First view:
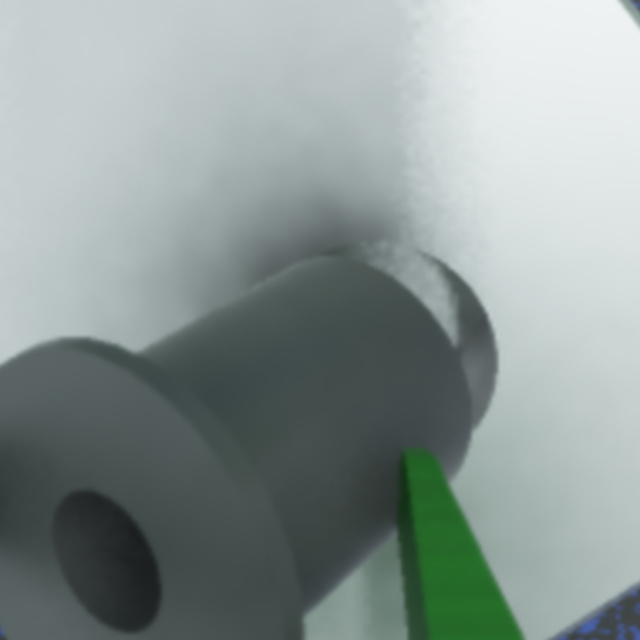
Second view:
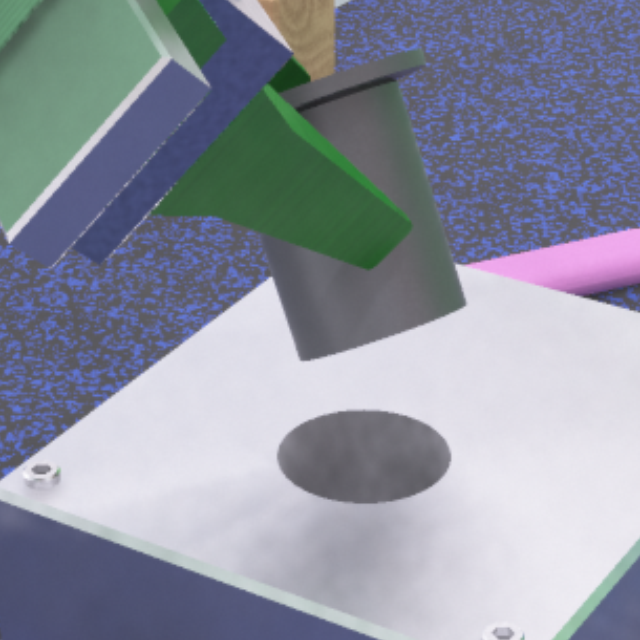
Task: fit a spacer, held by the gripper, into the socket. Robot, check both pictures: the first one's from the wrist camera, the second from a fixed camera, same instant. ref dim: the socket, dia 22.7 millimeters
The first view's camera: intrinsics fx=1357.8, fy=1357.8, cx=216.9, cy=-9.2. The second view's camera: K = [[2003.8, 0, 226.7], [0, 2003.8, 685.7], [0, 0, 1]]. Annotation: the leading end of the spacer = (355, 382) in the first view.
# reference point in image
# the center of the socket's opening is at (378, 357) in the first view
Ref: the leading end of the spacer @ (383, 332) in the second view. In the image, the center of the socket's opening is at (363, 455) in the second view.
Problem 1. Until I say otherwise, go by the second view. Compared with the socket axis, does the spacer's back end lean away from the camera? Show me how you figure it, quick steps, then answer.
If it were straight, the spacer would be seen about 61° from end-on
It's seen about 86° from end-on
Its back end leans 86 - 61 = 25° away from the camera, so its leading end points toward the camera
Answer: Yes
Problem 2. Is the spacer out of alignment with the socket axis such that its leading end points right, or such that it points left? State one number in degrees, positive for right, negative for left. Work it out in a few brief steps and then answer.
Leading end at (383, 332)
30 mm back along its center line: (308, 97)
If it were straight, that would be at (388, 103)
The difference has a component of 81.9 px left
At about 8.37 px/mm, that's 81.9 / 8.37 = 9.8 mm
Its back end leans asin(9.8 / 30) = 19° that way, so its leading end points right
Answer: 19
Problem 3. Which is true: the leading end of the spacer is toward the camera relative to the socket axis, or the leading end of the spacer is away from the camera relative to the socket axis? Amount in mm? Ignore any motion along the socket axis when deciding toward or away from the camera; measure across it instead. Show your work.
The second view: leading end at (383, 332), socket at (363, 455)
The first view: leading end at (355, 382), socket at (378, 357)
Let g be the gap along the axis, d the offset away from the second view's camera, and s the offset to the right in the second view
s ≈ 2.1 mm
In the second view it looks 15.4 mm out along the axis: 0.84 g + 0.54 d = 15.4
In the first view it looks -1.7 mm across the axis (right is positive): -0.96 d + 0.28 s = -1.7
Solving: g = 16.8 mm, d = 2.4 mm
Answer: Away, 2.4 mm
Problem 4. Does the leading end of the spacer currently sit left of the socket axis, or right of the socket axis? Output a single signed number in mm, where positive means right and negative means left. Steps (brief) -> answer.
Leading end at (383, 332), socket at (363, 455)
Gap along the axis ≈ 16.7 mm
Pushed straight in, it lands at (380, 445)
Its miss has a component of 16.4 px right
Scale that way ≈ 7.66 px/mm
Offset = 16.4 / 7.66 = 2.1 mm
Answer: 2.1
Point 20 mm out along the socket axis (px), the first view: (369, 430)
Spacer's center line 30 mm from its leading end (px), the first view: (114, 554)
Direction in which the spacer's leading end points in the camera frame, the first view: [0.62, -0.17, 0.77]
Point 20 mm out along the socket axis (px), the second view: (366, 318)
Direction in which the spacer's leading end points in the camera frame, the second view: [0.32, 0.92, 0.21]
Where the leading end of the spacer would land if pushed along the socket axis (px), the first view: (365, 327)
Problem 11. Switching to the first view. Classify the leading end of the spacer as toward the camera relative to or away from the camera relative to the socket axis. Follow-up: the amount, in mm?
Toward, 2.7 mm
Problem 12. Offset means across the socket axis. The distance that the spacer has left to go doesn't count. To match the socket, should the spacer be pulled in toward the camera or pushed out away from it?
Pushed out
